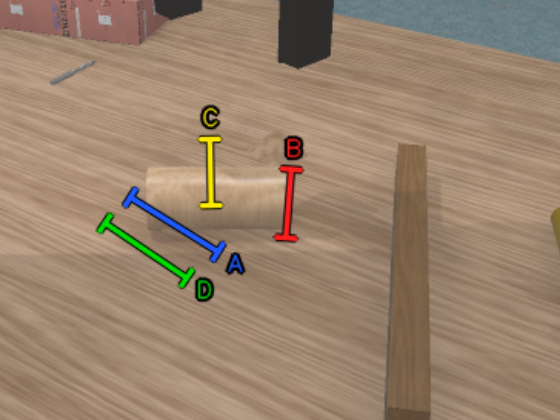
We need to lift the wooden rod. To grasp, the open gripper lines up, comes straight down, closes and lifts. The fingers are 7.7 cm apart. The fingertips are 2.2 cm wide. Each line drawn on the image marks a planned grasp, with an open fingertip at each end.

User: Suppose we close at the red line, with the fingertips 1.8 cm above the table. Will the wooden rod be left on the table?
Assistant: No.
